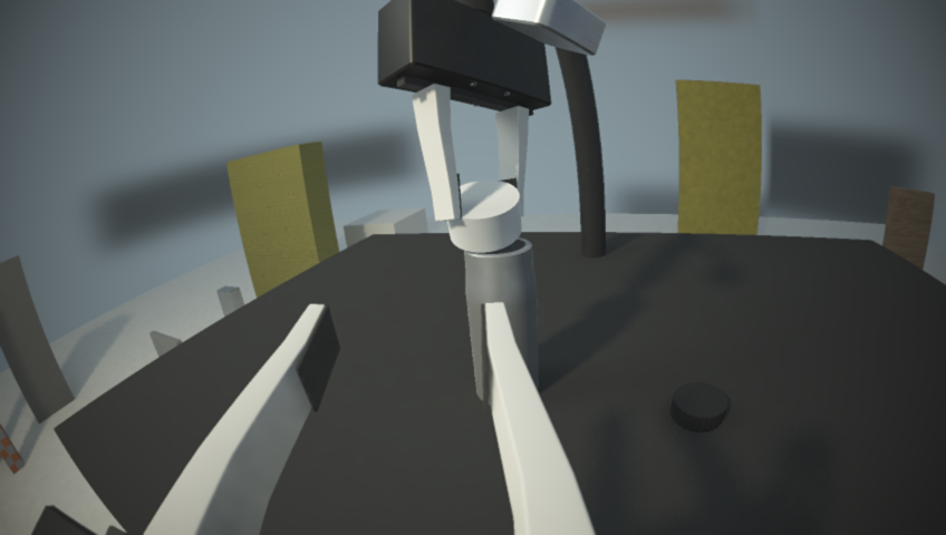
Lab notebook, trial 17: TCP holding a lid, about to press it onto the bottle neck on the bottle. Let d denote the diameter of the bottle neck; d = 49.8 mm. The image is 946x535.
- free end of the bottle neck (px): (497, 245)
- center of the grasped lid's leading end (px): (485, 230)
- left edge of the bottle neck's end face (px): (465, 248)
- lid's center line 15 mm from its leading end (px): (483, 213)
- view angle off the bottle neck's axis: 73.7 deg
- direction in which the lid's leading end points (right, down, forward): [0.14, 0.76, 0.63]
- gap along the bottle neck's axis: 10.4 mm
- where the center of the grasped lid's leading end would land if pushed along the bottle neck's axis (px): (487, 243)
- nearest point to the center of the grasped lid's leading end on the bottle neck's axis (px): (496, 231)
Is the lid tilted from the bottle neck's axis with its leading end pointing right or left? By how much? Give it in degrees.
2.2 deg right
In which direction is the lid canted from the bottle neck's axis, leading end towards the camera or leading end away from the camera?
away
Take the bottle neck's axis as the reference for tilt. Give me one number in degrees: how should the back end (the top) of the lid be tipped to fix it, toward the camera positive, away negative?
-20.6°
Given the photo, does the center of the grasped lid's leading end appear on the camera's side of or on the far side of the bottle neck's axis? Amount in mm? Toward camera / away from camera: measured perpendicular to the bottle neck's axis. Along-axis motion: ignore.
Can't tell exactly from this view: somewhere between 2.0 mm to the camera's side and 10.0 mm to the far side. I'd look again from closer, or from another side.
